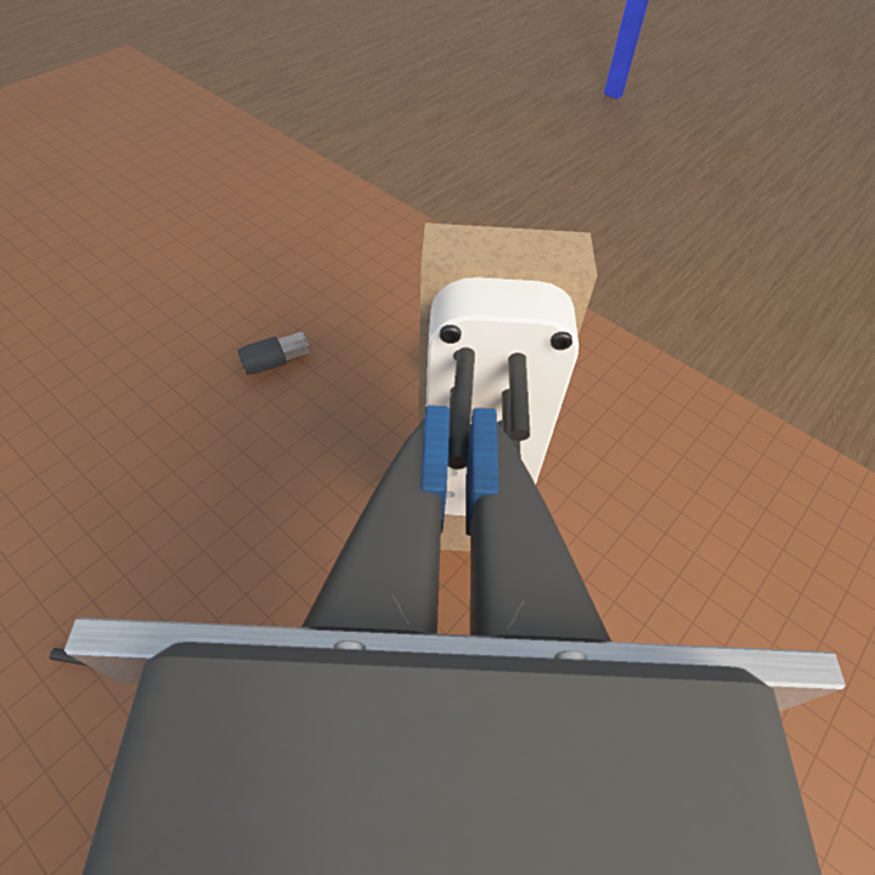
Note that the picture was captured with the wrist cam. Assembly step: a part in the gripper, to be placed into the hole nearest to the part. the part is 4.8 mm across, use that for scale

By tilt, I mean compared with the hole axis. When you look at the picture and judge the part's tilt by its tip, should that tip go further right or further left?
The tip should go further left.
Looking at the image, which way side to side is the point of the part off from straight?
Right
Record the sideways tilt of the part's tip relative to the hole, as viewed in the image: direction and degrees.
Right, 2°
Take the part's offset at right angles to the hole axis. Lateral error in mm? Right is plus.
1.0 mm
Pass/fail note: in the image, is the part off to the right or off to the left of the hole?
Off to the right
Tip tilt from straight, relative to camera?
5° away from the camera.
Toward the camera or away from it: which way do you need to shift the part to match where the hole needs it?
Away
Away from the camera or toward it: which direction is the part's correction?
Away from the camera.
